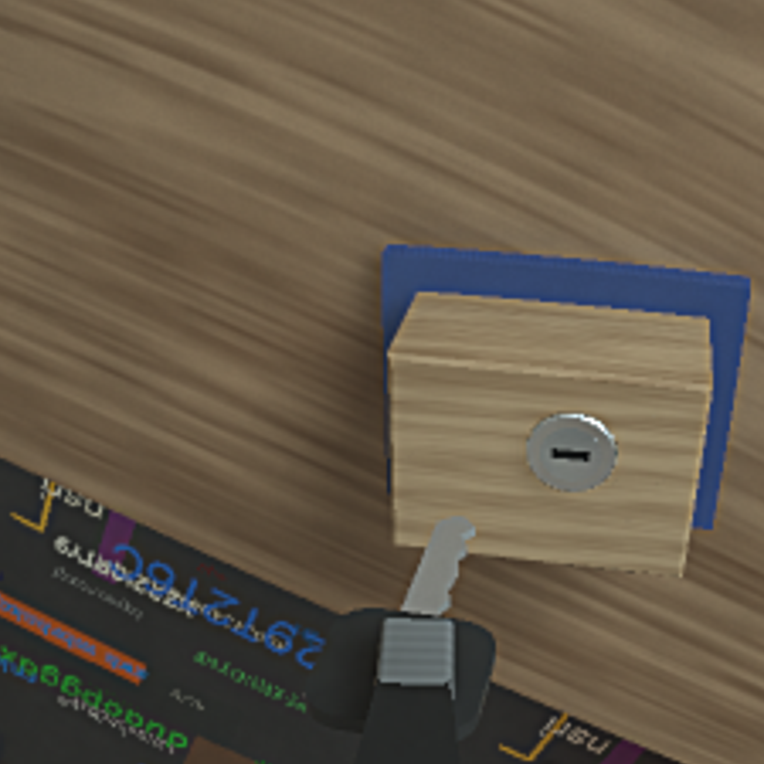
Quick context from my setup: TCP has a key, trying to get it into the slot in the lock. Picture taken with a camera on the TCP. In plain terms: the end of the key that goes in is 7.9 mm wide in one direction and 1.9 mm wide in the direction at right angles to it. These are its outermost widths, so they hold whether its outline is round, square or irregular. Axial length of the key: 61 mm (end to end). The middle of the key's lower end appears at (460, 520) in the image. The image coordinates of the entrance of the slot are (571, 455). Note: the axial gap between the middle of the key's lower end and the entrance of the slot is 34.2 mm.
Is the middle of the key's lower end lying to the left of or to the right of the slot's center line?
Left
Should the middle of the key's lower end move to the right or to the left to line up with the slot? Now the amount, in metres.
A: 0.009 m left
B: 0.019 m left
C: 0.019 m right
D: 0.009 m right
C
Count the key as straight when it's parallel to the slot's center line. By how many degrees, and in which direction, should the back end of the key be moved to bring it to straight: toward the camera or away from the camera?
3°, away from the camera
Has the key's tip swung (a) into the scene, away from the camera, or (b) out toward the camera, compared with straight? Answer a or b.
a
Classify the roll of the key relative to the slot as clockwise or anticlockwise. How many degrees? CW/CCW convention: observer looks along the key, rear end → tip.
0°
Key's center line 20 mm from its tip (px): (437, 578)
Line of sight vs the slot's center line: 32°
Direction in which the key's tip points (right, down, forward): [0.20, -0.54, 0.81]
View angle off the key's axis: 34°
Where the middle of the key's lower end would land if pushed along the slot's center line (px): (486, 431)
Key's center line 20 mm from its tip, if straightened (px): (441, 583)
